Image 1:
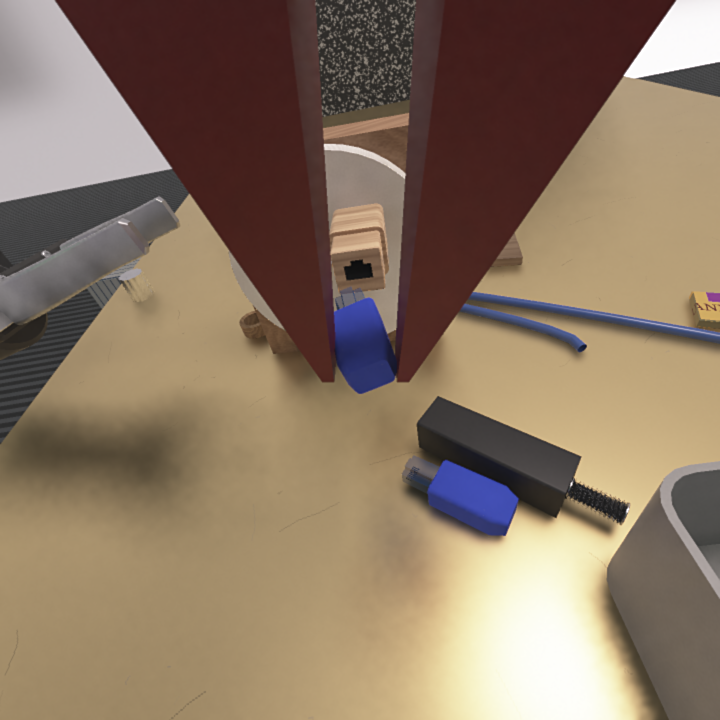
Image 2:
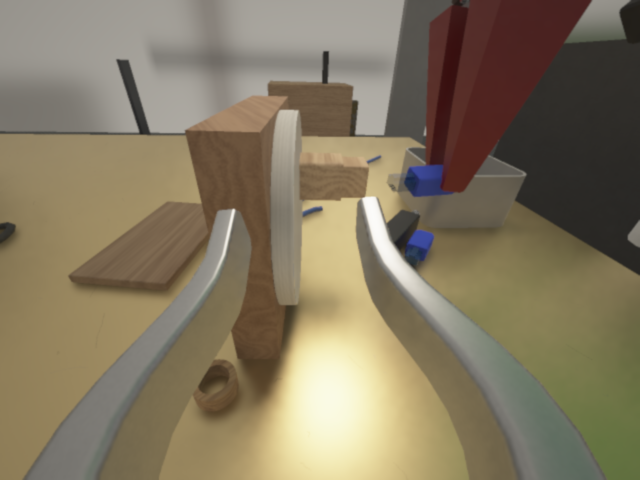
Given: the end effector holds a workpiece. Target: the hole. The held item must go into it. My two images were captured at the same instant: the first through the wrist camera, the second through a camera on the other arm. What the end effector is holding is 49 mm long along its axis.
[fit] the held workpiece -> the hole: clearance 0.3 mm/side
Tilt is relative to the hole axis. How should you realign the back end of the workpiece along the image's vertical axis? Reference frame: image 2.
Tilt it down
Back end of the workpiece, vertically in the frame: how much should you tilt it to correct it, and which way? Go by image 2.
4°, down
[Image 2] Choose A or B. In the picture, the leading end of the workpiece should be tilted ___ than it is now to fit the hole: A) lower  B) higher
B
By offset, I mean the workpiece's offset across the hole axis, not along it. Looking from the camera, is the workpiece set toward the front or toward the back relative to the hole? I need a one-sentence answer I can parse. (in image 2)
It is set toward the front.
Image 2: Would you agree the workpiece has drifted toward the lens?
Yes
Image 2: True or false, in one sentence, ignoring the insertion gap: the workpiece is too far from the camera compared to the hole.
False, it is not too far from the camera.
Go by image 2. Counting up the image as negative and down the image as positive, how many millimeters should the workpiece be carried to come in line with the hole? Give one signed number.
-3 mm
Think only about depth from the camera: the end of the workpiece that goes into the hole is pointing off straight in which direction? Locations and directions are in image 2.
Toward the camera
